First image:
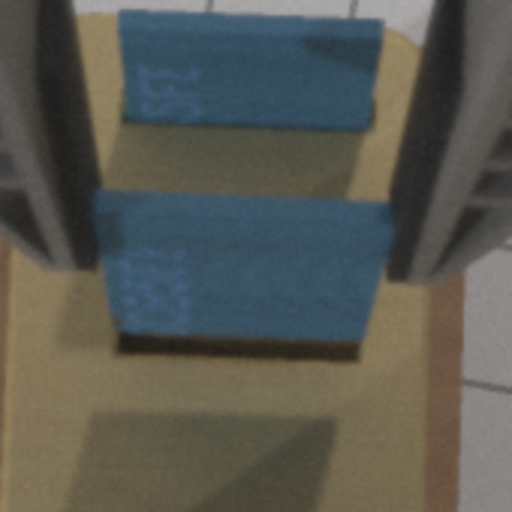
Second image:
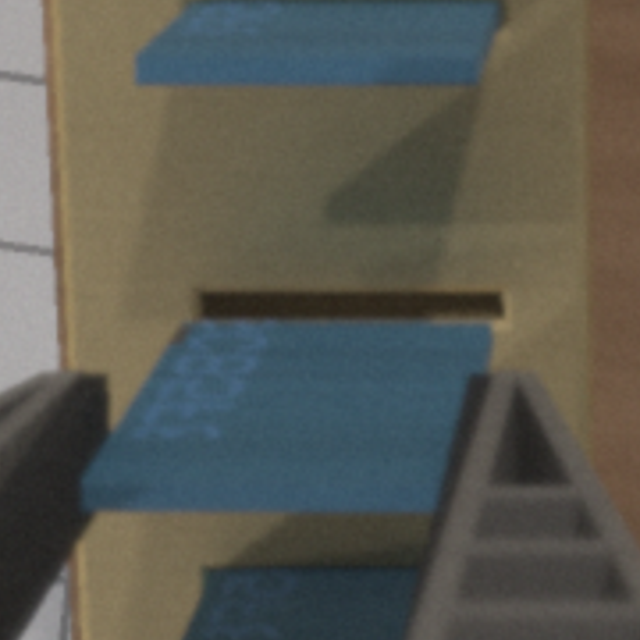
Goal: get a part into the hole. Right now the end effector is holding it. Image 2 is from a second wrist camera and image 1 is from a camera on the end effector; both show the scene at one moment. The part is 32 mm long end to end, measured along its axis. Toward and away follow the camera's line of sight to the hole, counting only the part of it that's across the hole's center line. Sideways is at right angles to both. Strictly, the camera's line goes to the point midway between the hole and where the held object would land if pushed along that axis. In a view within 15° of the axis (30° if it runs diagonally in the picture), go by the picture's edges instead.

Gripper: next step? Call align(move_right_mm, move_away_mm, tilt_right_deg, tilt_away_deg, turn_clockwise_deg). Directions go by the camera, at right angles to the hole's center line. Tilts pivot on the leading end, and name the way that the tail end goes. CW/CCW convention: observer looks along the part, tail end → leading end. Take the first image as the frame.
align(0.1, 0.0, 0, 0, 0)
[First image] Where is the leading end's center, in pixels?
[238, 326]
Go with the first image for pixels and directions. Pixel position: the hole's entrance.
[239, 344]
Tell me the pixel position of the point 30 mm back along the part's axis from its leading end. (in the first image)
[244, 216]
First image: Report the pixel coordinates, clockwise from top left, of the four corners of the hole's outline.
[116, 327], [363, 336], [362, 361], [115, 352]
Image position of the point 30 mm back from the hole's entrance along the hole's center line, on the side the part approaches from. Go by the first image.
[243, 242]
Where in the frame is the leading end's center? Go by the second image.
[338, 333]
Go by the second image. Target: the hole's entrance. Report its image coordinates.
[351, 308]
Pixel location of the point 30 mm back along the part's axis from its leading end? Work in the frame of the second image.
[274, 485]
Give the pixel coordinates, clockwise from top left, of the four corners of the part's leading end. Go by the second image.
[182, 321], [493, 320], [493, 346], [183, 347]
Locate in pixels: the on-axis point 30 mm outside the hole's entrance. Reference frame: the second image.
[290, 449]
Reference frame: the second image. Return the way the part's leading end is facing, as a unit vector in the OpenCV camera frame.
[0.00, -0.17, 0.99]
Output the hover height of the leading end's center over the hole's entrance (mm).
6 mm
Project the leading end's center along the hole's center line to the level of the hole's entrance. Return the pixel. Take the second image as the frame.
[349, 308]
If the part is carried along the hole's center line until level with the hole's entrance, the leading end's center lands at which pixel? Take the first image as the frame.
[238, 344]
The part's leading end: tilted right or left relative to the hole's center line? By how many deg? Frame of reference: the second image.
Left, 0.3°
